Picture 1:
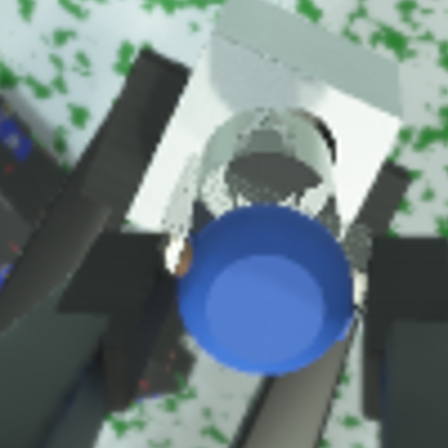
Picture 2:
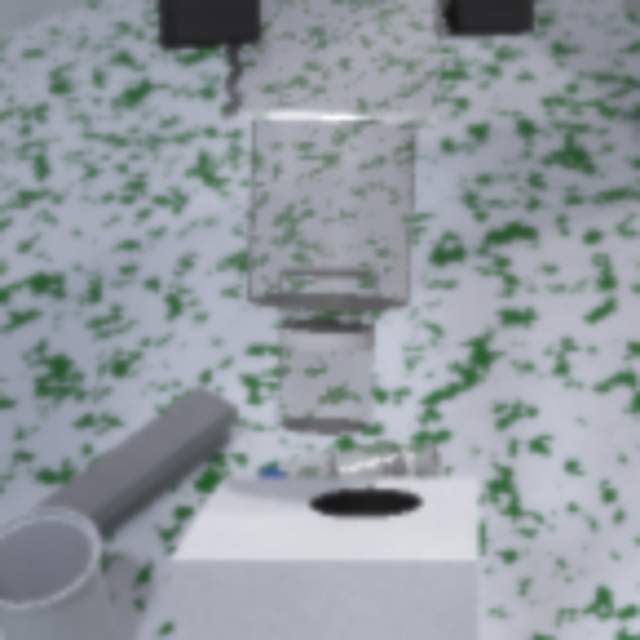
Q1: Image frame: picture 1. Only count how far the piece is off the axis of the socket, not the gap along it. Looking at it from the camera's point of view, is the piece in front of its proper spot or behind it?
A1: front

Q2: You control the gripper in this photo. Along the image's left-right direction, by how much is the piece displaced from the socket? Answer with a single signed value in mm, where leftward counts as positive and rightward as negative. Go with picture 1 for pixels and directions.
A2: +3.8 mm

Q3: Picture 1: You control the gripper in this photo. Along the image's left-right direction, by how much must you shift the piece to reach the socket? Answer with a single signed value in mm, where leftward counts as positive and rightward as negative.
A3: -3.8 mm

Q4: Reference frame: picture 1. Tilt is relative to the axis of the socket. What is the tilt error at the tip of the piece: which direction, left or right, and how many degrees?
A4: Left, 3°

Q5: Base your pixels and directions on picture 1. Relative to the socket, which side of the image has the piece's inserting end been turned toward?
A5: Left

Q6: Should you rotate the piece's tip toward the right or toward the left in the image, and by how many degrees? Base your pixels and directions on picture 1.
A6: Toward the right, 3°
